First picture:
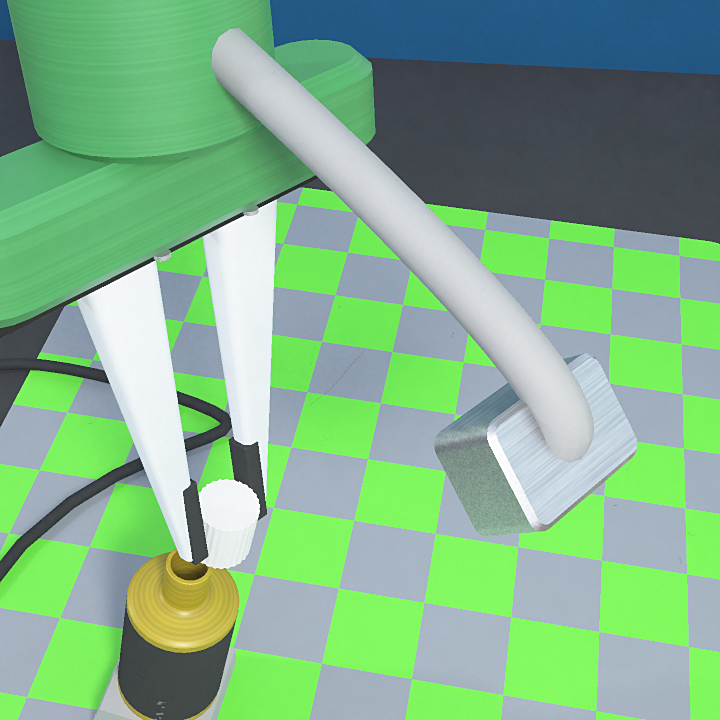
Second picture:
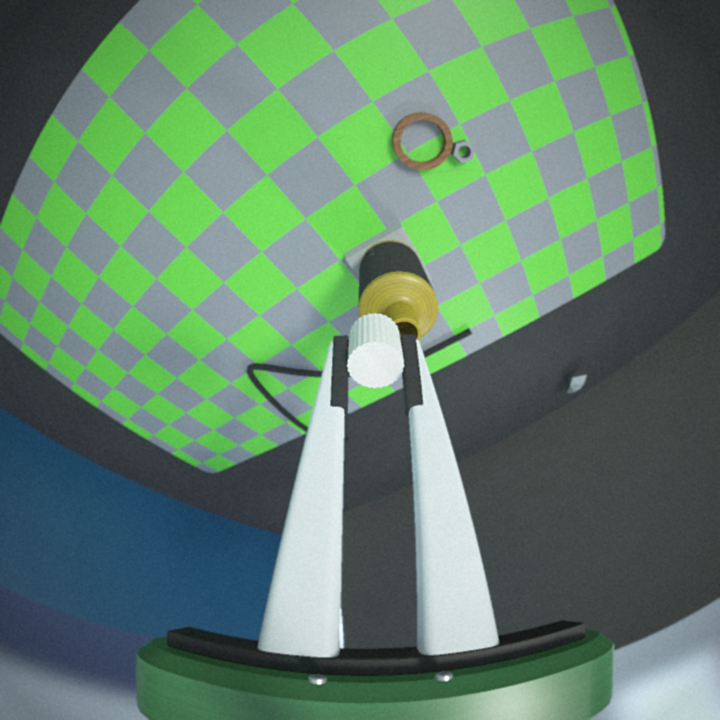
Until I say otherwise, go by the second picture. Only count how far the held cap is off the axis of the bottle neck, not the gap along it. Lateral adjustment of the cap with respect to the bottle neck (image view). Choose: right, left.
Right
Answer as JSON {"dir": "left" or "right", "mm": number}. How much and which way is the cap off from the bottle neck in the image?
{"dir": "left", "mm": 13.0}
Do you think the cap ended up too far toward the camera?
Yes
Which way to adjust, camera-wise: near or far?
Far.
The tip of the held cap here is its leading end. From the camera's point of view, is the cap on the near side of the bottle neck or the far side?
The near side.
